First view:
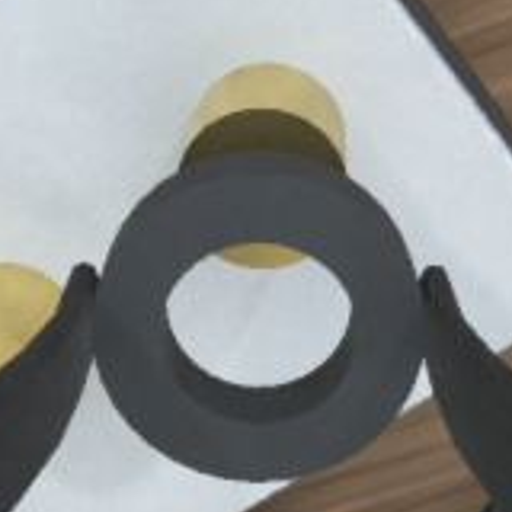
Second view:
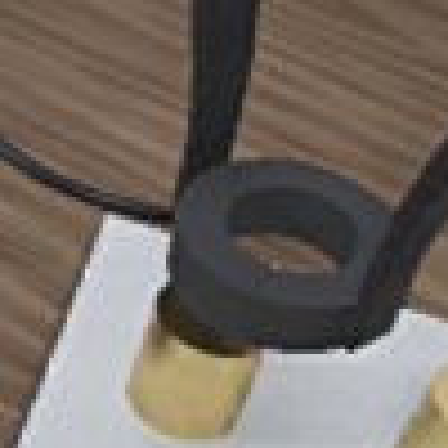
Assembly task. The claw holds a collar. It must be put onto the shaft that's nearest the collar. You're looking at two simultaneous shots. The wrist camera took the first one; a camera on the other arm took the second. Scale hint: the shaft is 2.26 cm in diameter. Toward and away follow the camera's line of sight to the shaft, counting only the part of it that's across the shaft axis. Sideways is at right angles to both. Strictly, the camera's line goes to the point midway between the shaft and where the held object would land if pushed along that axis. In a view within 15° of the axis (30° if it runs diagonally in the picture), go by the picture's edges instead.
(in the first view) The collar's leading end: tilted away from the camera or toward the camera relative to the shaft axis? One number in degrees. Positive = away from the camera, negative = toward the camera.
+5
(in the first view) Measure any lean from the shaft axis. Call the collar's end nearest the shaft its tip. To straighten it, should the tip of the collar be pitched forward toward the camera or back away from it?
The tip should be pitched forward toward the camera.
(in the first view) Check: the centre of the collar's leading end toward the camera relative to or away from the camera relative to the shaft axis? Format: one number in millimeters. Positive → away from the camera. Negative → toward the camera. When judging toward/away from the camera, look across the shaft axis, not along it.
+14
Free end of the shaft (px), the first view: [262, 190]
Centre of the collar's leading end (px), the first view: [258, 303]
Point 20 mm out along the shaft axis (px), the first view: [255, 253]
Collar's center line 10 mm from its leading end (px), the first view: [258, 333]
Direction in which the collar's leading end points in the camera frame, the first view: [0.03, -0.39, 0.92]
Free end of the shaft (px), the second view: [215, 315]
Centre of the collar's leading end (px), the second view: [278, 276]
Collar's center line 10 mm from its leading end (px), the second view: [291, 233]
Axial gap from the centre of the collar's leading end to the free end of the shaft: 4 mm
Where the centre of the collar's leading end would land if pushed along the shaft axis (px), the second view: [270, 293]
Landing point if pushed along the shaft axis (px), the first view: [260, 289]
